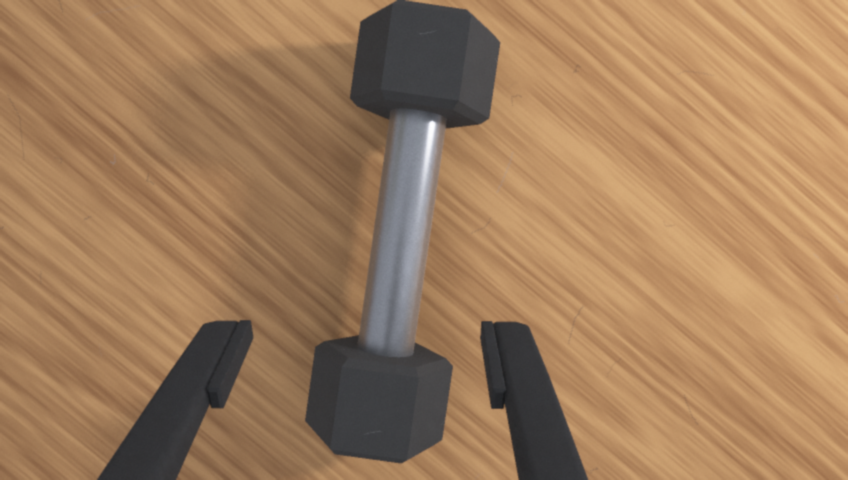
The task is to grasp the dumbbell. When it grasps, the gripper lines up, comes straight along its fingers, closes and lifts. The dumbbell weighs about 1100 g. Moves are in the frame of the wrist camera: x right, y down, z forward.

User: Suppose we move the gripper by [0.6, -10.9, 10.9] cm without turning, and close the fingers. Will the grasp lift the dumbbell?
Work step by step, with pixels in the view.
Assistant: Open fingertips: [350, 3] and [467, 4]
Their height above the table: 4.4 cm
Way in: a finger hits the dumbbell at [469, 12].
Answer: No

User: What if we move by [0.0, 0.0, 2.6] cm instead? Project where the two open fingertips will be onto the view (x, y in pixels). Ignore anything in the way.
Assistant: [284, 311] and [469, 312]

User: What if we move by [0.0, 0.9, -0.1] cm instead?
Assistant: [251, 375] and [480, 376]

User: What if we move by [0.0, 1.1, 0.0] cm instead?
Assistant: [253, 382] and [480, 383]

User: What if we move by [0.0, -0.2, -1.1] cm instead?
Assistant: [235, 327] and [486, 328]

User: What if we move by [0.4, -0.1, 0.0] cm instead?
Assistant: [271, 325] and [498, 326]

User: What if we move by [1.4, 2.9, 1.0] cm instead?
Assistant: [329, 454] and [538, 454]

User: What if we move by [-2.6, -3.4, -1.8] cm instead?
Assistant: [61, 142] and [333, 144]
